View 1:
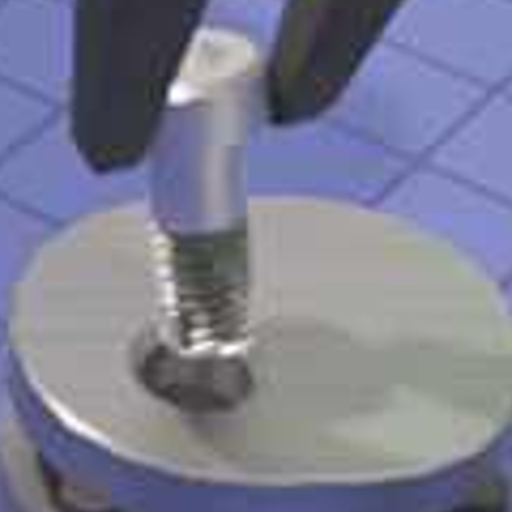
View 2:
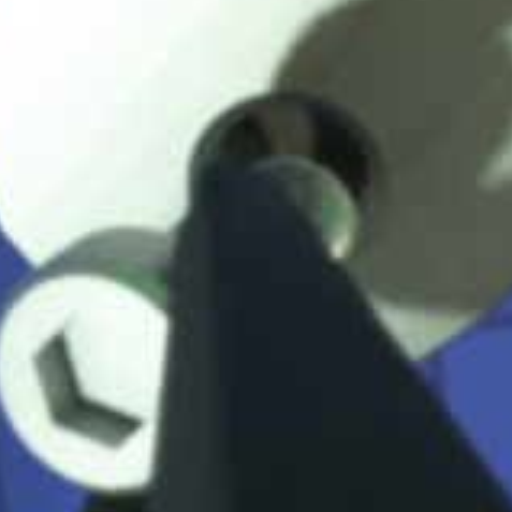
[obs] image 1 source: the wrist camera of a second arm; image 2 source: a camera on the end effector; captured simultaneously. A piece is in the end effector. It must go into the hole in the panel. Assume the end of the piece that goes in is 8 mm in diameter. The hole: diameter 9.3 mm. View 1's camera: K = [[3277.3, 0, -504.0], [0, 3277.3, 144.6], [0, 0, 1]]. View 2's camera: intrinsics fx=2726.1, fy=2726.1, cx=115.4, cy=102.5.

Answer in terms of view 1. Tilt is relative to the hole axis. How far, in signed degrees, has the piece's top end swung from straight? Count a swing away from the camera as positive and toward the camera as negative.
+11°
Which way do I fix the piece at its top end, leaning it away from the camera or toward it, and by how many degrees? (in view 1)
Toward the camera, 11°
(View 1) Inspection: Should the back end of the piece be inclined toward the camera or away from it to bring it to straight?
The back end should be inclined 11° toward the camera.
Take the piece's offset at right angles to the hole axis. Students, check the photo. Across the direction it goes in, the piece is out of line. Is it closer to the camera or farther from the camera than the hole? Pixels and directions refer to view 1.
Closer
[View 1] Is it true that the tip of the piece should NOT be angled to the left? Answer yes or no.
no
